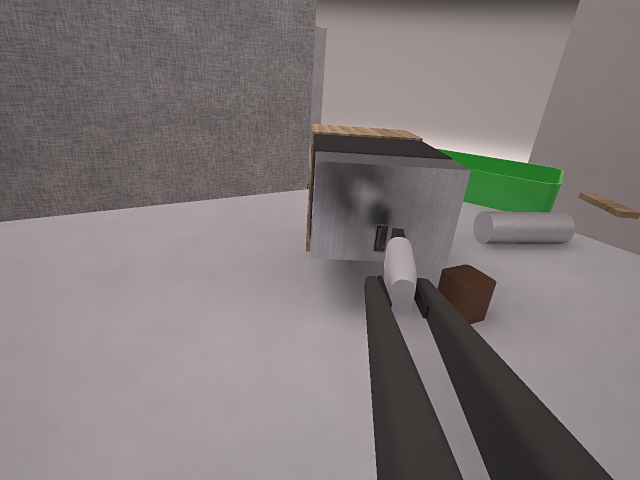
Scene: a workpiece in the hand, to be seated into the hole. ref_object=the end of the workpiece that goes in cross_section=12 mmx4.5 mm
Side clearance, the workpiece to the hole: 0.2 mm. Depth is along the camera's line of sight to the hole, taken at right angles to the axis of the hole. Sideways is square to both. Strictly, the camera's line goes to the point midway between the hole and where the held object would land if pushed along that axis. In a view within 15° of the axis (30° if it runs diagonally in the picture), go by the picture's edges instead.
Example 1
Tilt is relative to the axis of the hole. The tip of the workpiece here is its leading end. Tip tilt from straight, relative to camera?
5° away from the camera.
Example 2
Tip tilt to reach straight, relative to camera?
5° toward the camera.
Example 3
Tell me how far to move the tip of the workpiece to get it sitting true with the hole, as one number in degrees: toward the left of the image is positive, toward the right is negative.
9°
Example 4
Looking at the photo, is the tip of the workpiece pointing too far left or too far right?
It's pointing too far right.
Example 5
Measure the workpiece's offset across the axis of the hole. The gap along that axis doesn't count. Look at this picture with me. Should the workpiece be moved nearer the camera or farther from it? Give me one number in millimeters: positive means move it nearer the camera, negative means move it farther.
-1 mm
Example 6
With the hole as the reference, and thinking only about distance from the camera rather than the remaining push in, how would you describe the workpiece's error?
Closer to the camera than the target
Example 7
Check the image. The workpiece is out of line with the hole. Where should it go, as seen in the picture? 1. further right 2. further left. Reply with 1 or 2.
2
